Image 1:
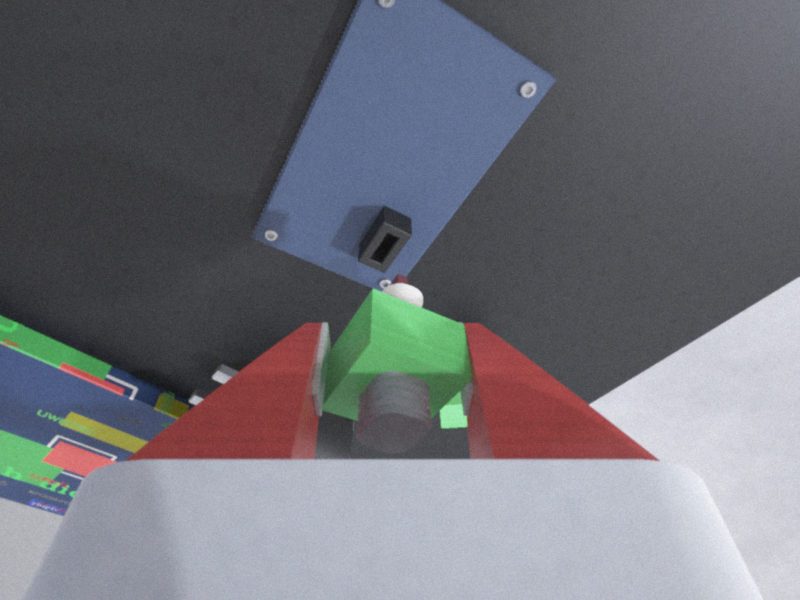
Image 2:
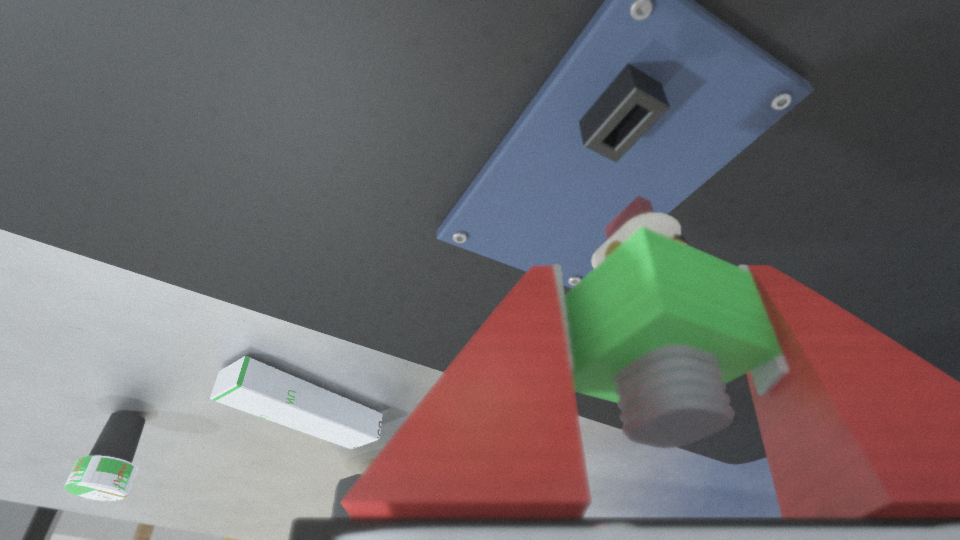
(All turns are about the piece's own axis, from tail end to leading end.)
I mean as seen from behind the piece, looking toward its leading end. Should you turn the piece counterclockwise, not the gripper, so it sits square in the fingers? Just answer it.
yes

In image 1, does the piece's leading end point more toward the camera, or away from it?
away

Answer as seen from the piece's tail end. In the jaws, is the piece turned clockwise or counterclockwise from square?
clockwise
